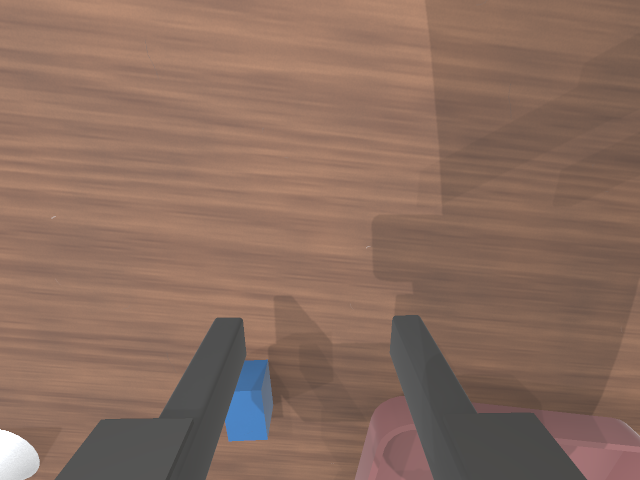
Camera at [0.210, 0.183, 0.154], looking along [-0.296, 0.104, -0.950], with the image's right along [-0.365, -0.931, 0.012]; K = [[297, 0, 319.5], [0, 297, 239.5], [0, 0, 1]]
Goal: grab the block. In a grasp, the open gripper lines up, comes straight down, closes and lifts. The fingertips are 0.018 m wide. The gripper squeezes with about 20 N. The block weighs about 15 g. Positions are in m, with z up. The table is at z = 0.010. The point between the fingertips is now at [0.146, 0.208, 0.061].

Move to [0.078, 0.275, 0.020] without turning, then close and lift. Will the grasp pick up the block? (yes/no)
yes
